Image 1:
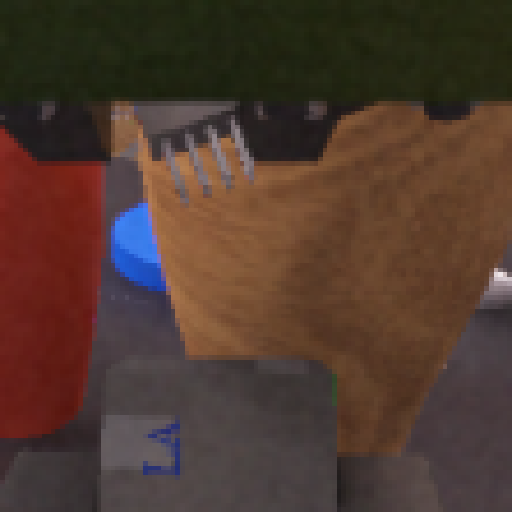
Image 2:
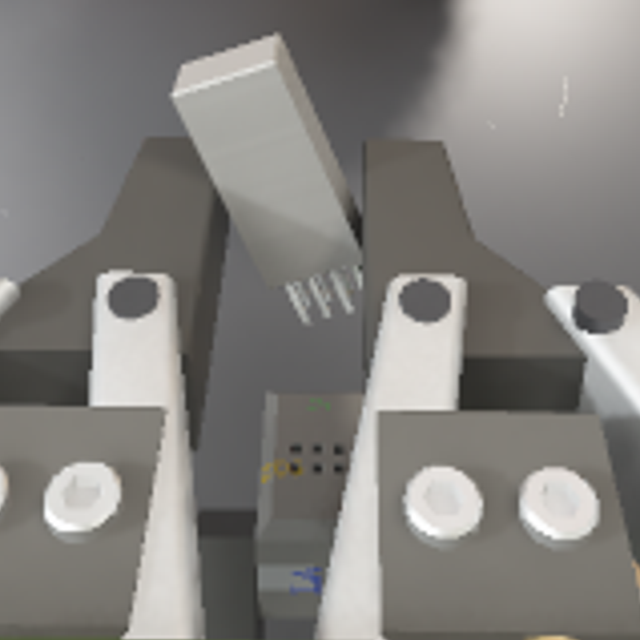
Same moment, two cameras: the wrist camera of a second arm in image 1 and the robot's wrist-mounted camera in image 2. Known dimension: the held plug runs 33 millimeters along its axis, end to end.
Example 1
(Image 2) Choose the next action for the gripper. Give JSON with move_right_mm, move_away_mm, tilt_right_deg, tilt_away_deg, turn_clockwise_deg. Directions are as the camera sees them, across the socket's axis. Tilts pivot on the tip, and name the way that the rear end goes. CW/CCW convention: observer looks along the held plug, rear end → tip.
{"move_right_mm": -1.3, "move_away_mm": -3.9, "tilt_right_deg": 21, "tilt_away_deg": -5, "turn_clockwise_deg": -1}
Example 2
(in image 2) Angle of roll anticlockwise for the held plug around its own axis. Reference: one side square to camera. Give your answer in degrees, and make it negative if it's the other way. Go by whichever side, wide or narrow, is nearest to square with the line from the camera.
-18
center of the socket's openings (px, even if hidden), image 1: (199, 373)
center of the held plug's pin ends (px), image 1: (218, 187)
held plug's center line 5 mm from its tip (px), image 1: (203, 148)
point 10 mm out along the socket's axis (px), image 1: (201, 276)
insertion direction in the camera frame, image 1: [-0.01, 0.95, -0.30]
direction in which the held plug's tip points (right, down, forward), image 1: [0.34, 0.87, -0.36]
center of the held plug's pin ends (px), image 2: (339, 303)
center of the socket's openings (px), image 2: (328, 458)
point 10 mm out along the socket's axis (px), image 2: (328, 400)
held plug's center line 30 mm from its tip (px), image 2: (235, 84)
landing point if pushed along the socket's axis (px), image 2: (339, 429)
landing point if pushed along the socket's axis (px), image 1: (214, 380)
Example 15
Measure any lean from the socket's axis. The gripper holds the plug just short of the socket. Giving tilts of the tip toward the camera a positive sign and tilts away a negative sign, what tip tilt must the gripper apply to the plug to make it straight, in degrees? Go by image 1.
-6°
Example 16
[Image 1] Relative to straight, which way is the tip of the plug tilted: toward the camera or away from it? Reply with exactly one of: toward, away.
toward
